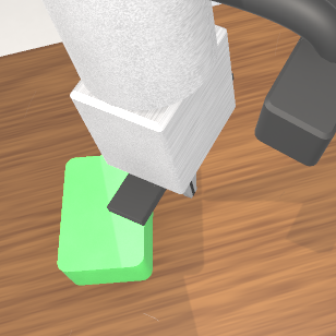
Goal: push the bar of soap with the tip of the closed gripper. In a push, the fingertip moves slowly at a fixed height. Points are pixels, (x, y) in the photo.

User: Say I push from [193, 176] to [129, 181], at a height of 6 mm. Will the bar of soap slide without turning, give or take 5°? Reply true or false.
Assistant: false
